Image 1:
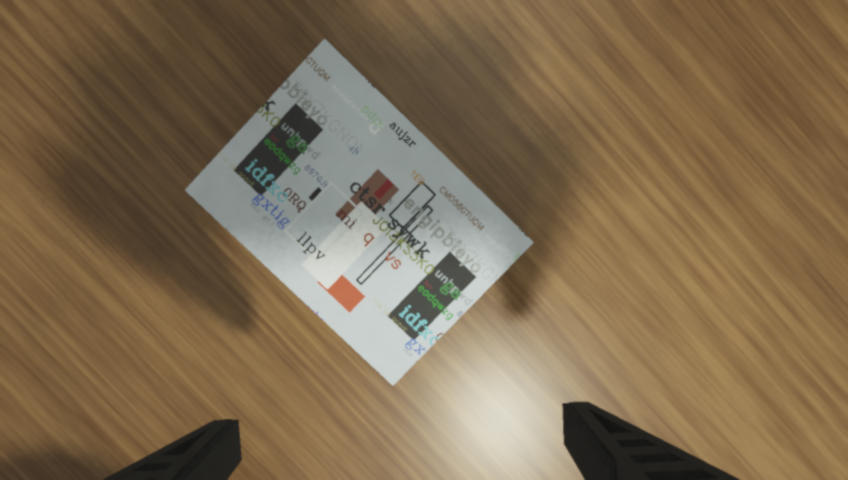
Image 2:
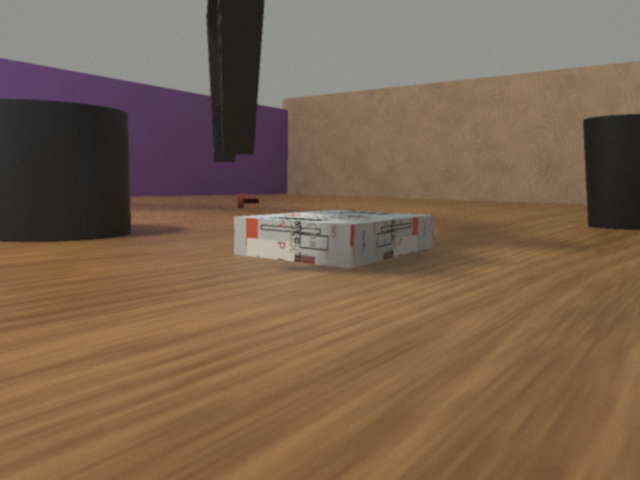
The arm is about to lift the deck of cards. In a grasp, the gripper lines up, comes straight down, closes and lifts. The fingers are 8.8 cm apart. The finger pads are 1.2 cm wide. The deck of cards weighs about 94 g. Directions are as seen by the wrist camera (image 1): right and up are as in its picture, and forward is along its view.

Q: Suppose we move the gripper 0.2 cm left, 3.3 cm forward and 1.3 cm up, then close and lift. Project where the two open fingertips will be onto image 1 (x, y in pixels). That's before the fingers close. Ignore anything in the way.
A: (274, 361) and (528, 348)

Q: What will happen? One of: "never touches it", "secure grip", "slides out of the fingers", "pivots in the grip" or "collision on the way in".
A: slides out of the fingers

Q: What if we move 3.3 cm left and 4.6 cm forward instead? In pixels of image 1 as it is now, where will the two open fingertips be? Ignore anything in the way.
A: (201, 386) and (437, 374)

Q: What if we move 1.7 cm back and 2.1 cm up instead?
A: (210, 381) and (582, 362)

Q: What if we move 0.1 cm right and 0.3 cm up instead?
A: (243, 427) and (565, 410)
